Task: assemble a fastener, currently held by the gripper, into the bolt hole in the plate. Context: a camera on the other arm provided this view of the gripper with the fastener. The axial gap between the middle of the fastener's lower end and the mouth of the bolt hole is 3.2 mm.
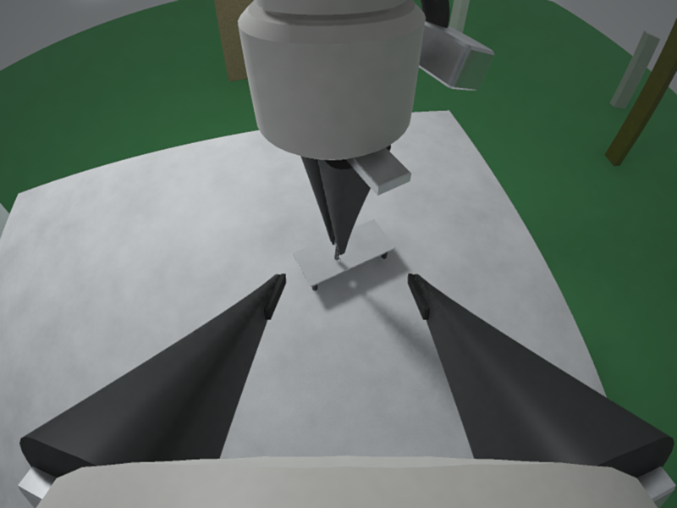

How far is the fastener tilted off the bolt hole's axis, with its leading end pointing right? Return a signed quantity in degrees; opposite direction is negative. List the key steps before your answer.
Leading end at (336, 258)
10 mm back along its center line: (337, 252)
If it were straight, that would be at (336, 251)
The difference has a component of 0.9 px right
At about 1.27 px/mm, that's 0.9 / 1.27 = 0.7 mm
Its top leans asin(0.7 / 10) = 4° that way, so its leading end points left
So: -4
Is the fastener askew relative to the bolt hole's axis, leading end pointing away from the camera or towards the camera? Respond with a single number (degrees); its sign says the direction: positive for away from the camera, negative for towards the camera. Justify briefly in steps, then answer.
Leading end at (336, 258)
10 mm back along its center line: (337, 252)
If it were straight, that would be at (336, 251)
The difference has a component of 1.1 px towards the camera
At about 1.06 px/mm, that's 1.1 / 1.06 = 1.0 mm
Its top leans asin(1.0 / 10) = 6° that way, so its leading end points away from the camera
So: 6
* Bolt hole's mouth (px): (337, 260)
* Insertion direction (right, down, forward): [-0.03, 0.56, 0.83]
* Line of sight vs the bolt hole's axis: 32°
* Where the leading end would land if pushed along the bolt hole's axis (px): (336, 260)
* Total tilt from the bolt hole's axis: 7°
